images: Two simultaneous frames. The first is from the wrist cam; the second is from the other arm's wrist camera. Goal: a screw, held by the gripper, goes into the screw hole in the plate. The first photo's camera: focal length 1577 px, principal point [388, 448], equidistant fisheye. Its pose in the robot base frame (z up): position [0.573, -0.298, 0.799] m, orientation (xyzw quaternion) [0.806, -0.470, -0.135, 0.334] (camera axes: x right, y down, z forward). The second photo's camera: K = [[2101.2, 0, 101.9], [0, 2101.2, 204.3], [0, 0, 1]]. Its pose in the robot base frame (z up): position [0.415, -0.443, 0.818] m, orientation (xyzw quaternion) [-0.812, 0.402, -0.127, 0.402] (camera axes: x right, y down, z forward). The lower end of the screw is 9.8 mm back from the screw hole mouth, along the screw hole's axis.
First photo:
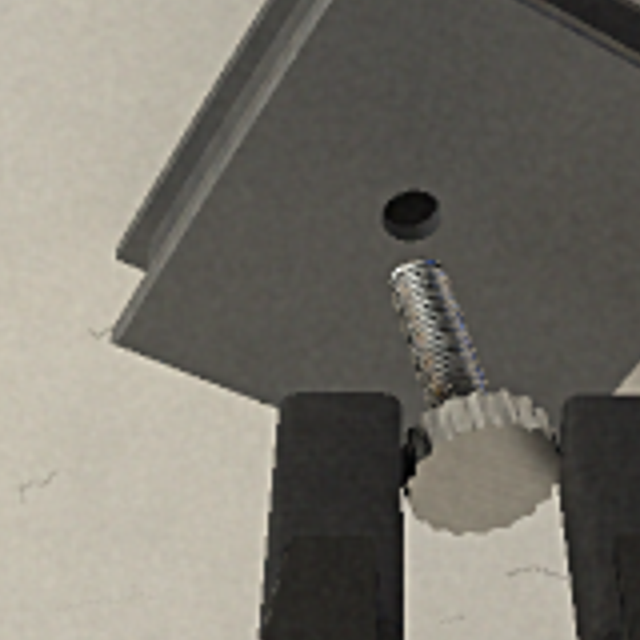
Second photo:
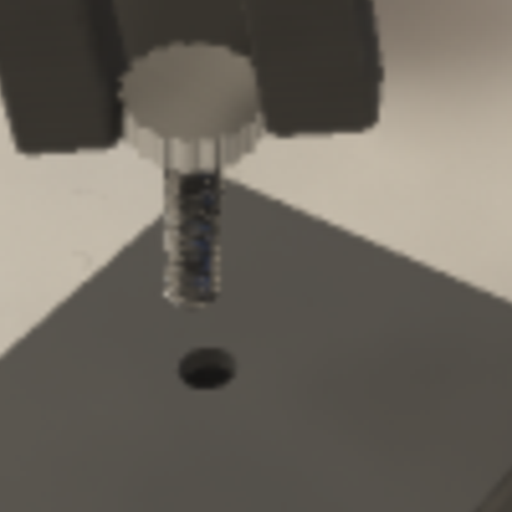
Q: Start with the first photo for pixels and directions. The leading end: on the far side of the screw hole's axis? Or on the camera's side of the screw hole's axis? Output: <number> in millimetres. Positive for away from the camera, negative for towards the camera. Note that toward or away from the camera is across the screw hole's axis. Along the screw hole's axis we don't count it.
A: -0.1
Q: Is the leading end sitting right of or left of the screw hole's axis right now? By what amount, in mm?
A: left, 0.6 mm
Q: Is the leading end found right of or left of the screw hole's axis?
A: left
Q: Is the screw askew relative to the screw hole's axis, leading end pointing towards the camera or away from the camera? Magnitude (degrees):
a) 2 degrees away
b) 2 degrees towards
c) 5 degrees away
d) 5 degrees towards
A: d
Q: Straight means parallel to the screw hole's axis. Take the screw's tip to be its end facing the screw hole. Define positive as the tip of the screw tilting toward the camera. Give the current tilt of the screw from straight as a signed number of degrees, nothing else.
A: 5
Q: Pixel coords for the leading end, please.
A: [417, 280]
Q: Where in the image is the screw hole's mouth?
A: [412, 216]
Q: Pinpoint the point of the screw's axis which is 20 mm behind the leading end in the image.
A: [474, 447]
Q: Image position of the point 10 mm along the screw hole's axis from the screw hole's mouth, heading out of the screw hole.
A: [425, 281]
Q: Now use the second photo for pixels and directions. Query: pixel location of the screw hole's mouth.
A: [207, 368]
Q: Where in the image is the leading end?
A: [191, 289]
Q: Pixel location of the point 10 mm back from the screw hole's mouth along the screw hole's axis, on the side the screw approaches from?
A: [197, 287]
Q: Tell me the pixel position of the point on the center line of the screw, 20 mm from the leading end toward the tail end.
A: [193, 123]
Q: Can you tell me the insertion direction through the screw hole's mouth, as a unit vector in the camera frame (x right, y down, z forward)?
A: [0.12, 0.76, 0.64]
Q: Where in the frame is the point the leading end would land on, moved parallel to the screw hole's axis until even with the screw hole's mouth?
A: [200, 367]
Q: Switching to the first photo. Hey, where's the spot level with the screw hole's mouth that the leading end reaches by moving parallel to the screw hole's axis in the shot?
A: [405, 216]
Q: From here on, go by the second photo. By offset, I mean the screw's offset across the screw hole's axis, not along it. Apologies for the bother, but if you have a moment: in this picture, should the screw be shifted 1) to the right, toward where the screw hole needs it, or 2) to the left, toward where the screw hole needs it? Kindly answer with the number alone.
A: 1
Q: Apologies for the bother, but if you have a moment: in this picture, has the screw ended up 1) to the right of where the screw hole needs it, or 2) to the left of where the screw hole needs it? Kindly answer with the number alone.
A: 2
